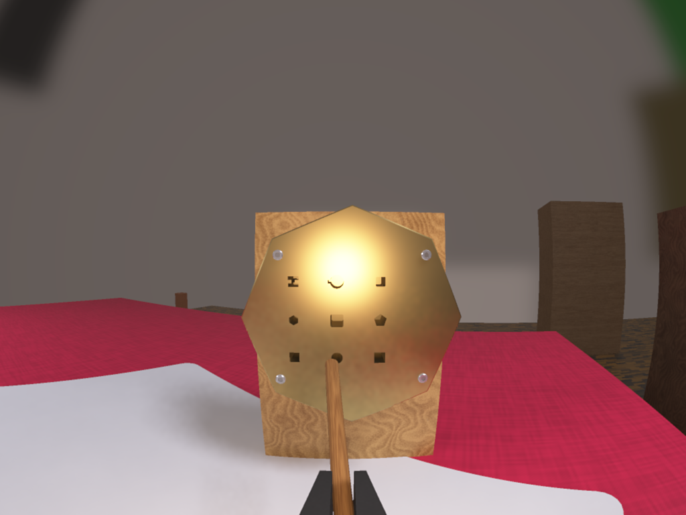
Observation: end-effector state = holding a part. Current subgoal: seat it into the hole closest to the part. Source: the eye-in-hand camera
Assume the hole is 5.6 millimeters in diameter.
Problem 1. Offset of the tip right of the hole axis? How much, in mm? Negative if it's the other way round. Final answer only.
-2.2
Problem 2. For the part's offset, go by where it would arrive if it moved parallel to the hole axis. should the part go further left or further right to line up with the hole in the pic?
further right
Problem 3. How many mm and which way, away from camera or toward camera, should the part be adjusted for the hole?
5.2 mm away from the camera.
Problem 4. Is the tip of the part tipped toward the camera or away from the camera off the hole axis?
toward
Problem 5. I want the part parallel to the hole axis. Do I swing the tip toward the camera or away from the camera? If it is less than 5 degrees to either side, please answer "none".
away
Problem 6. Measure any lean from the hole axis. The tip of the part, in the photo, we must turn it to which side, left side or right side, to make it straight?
right
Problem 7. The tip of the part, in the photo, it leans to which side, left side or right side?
left
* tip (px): (331, 363)
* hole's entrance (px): (336, 358)
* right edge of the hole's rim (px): (342, 358)
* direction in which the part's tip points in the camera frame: [-0.07, -0.34, 0.94]
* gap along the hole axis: 24.8 mm
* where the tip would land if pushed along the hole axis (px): (333, 347)
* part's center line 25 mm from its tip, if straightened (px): (328, 387)
